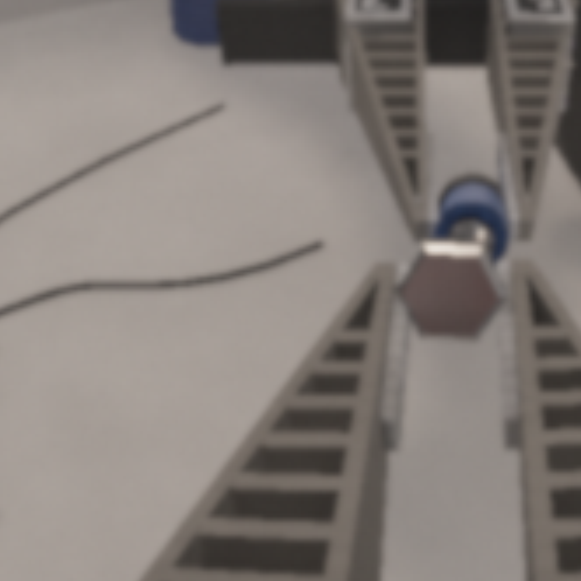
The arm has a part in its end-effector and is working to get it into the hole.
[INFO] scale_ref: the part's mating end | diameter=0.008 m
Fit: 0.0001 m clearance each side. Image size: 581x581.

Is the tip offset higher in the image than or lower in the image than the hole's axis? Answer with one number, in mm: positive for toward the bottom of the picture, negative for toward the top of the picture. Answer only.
0
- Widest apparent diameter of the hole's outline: 45 px
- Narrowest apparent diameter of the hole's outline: 44 px
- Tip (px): (471, 240)
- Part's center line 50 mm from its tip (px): (451, 294)
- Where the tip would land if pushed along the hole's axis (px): (471, 239)

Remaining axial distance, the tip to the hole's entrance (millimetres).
Unclear when looking along the axis: roughly 0 to 16 mm. A side view would settle it.
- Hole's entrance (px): (470, 238)
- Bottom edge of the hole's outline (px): (471, 260)
